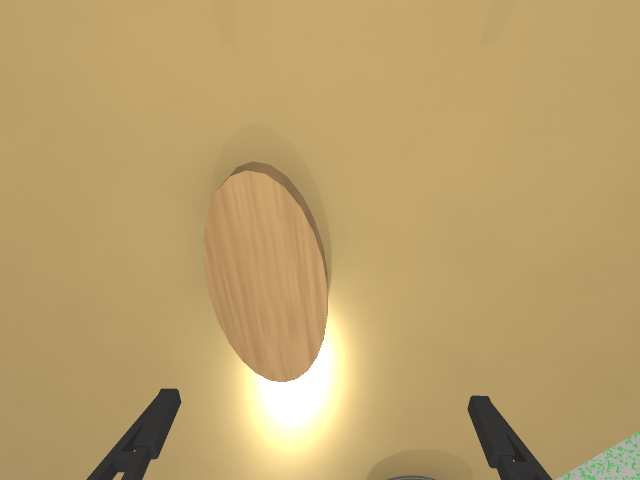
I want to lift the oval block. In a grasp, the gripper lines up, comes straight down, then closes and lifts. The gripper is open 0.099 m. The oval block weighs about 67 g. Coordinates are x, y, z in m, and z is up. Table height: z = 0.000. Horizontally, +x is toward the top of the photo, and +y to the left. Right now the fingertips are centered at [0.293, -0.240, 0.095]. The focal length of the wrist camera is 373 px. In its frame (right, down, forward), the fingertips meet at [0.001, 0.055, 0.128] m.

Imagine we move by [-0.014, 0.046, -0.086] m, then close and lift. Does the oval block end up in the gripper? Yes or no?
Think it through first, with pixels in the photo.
Open fingertips: [158, 286] and [331, 289]
Their height above the table: 0.009 m
Way in: clear.
The fingers overlap it by 0.007 m from their tips.
Width at the pads: 0.064 m
Once gripped, the pads press on it head-on.
Weight: about 67 g
Center of mass: [269, 284], 0.002 m horizontally from the middle of where it's gripped
The pads can hold that.
Answer: Yes
